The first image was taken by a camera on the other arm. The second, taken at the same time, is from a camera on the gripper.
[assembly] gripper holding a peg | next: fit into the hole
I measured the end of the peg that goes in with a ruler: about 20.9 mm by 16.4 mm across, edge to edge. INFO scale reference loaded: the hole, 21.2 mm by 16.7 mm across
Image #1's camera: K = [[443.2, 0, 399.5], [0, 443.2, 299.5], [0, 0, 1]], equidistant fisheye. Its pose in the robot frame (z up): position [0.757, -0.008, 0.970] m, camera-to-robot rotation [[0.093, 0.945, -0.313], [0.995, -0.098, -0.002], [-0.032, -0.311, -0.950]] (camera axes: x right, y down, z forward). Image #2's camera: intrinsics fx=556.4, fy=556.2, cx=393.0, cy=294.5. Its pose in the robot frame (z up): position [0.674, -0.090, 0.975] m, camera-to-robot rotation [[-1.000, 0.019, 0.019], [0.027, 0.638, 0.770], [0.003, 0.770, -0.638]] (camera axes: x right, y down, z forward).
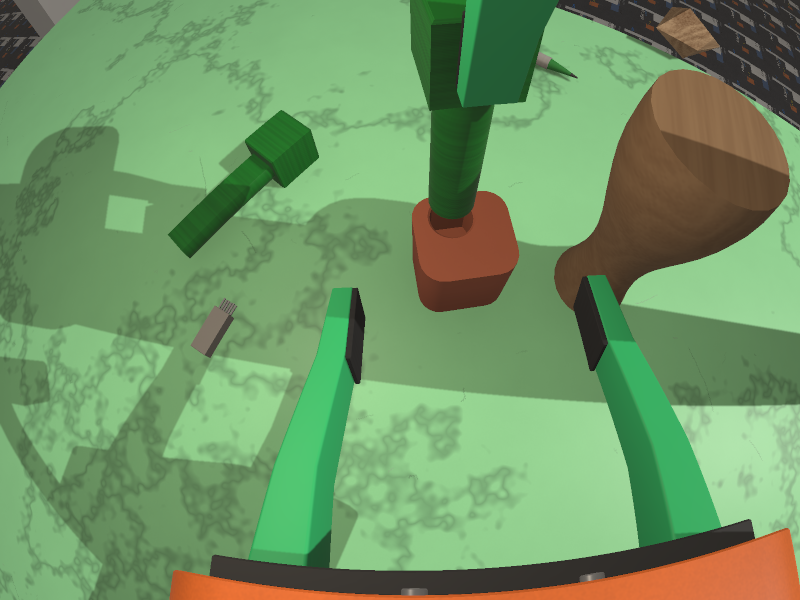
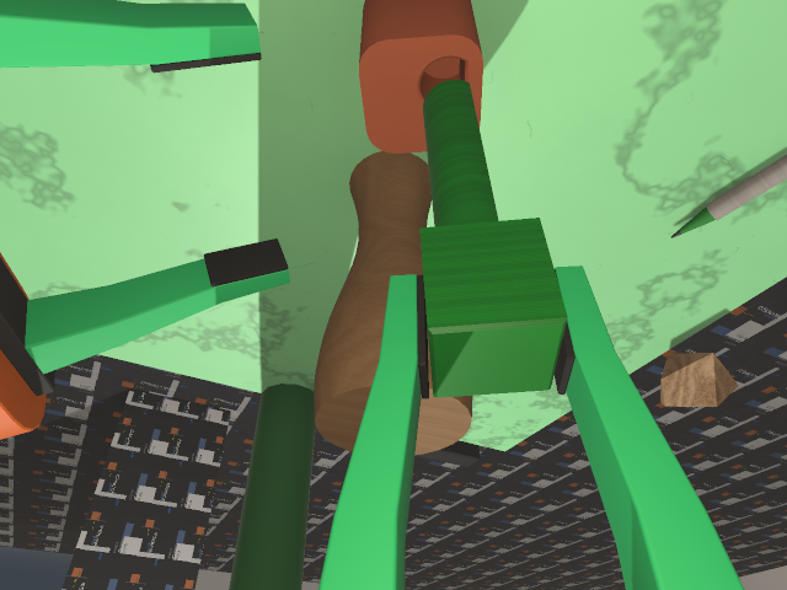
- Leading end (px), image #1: (451, 199)
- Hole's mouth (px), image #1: (451, 216)
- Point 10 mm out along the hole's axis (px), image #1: (453, 206)
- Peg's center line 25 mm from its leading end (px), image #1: (455, 166)
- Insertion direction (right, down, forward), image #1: [0.03, 0.31, 0.95]
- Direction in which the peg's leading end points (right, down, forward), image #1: [0.04, 0.33, 0.94]
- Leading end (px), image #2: (452, 107)
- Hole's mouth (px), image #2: (448, 86)
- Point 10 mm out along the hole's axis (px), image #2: (450, 100)
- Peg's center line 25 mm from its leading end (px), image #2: (459, 150)
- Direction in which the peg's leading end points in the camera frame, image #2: [-0.02, -0.77, 0.64]
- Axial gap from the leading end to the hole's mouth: 16.1 mm
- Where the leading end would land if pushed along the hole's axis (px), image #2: (449, 83)
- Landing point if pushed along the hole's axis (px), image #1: (449, 216)

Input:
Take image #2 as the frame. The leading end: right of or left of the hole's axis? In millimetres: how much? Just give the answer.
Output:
0.5 mm right

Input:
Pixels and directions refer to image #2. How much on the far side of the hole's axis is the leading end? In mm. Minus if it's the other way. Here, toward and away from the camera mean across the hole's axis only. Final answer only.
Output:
-1.1

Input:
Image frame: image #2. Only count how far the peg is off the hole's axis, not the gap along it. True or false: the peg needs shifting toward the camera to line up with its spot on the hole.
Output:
False

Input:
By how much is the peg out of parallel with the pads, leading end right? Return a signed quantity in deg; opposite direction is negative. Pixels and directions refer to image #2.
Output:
-2

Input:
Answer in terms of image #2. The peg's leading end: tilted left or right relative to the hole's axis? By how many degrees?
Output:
1° left
